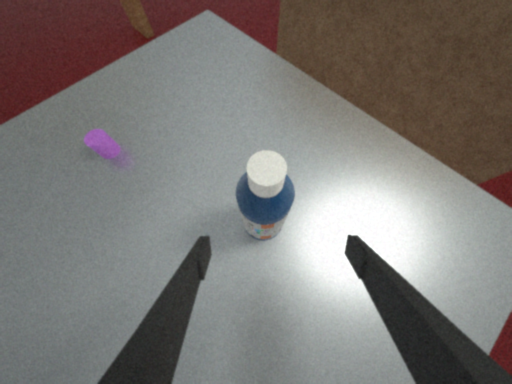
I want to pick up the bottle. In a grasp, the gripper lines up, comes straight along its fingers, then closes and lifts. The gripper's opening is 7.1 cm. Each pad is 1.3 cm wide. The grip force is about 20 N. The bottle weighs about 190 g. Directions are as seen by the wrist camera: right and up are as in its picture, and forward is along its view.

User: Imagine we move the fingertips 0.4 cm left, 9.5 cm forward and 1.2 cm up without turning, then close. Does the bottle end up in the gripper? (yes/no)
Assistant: yes
